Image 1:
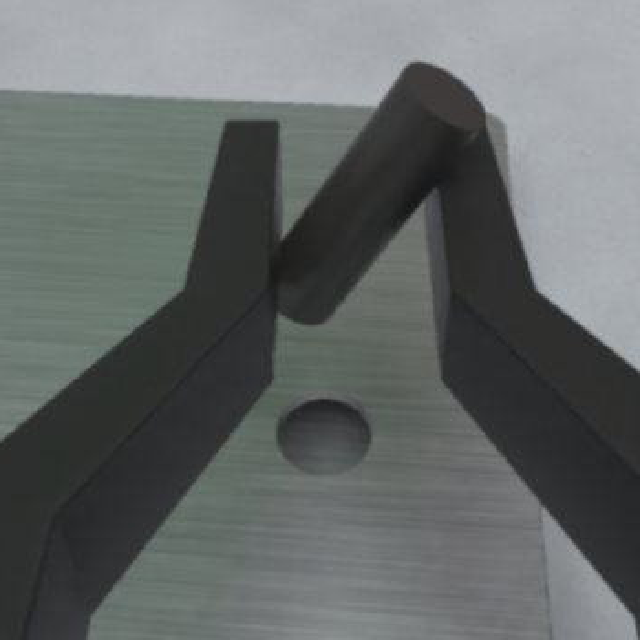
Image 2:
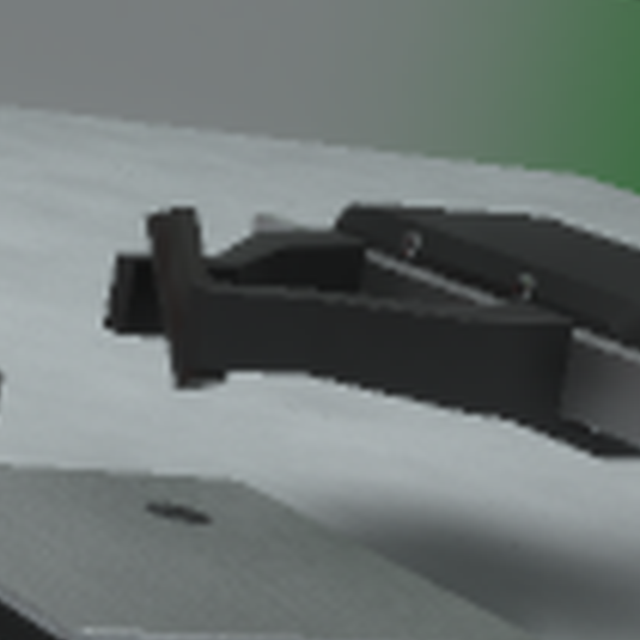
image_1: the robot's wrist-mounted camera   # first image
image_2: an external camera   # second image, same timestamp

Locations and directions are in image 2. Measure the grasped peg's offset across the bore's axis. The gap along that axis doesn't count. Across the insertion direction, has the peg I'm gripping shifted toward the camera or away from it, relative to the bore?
It has shifted toward the camera.
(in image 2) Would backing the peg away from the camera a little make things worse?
No
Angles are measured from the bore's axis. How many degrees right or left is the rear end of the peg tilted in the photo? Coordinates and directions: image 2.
21° left.
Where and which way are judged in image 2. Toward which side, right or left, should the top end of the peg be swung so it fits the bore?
right
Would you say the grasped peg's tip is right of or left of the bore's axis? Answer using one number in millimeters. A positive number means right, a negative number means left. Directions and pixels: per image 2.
-0.4
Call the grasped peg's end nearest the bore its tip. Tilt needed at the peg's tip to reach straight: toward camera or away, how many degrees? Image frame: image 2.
Away, 21°
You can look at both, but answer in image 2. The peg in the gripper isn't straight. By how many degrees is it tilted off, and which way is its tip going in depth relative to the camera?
21°, tip toward the camera
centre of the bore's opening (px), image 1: (324, 431)
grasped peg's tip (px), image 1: (297, 291)
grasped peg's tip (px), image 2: (201, 384)
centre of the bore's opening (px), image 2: (178, 513)
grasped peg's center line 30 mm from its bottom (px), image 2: (173, 228)
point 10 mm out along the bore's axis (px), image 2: (188, 461)
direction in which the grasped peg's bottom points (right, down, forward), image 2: [0.15, 0.94, -0.30]
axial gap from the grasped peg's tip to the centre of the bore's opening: 25.7 mm
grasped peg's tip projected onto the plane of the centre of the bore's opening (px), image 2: (175, 517)
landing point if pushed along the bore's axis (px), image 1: (302, 411)
